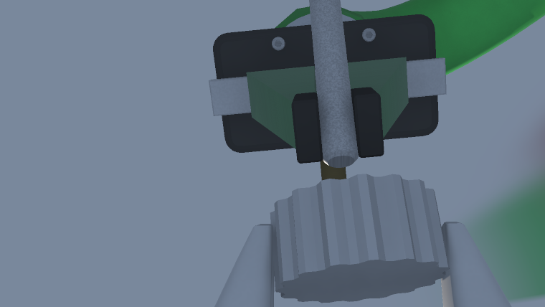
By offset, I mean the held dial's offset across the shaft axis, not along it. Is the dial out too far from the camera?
Yes
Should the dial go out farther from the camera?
No
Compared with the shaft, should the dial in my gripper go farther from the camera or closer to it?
It should go closer to the camera.
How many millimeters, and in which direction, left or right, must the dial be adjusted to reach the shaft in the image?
1 mm, left
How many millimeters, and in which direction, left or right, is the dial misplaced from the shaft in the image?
1 mm, right
